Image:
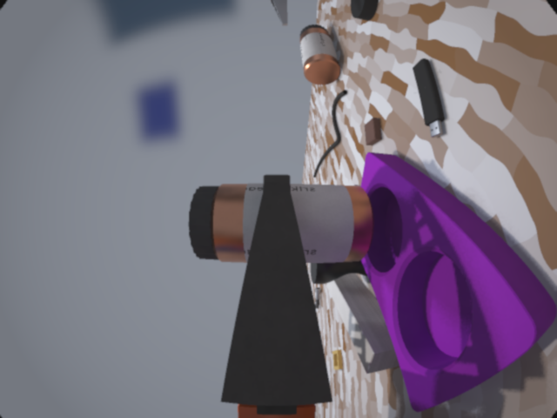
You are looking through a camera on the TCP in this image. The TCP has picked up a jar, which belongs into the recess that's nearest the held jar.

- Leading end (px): (358, 223)
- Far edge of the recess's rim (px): (361, 229)

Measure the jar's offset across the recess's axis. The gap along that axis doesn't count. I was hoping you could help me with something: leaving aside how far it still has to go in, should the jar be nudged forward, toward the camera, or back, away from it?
forward
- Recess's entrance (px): (377, 229)
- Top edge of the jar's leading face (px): (358, 189)

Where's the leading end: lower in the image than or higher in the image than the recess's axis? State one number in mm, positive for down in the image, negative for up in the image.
-4.2

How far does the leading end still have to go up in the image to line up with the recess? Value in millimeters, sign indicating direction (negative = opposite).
-4.2
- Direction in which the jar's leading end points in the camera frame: [1.00, 0.01, 0.01]
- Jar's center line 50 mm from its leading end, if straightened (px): (279, 224)
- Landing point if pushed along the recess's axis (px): (371, 223)
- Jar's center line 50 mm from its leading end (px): (279, 223)
